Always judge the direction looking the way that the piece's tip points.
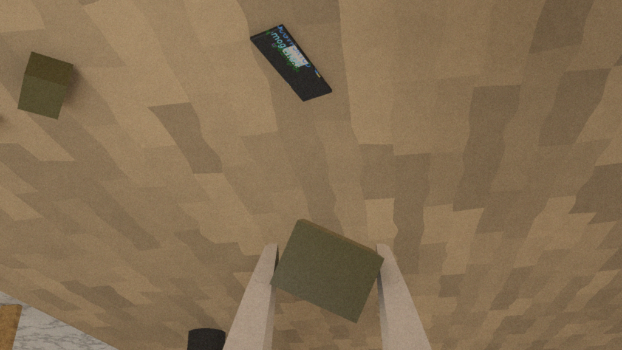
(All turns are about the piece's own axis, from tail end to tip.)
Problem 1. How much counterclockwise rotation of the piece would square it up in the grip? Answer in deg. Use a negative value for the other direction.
+23.8
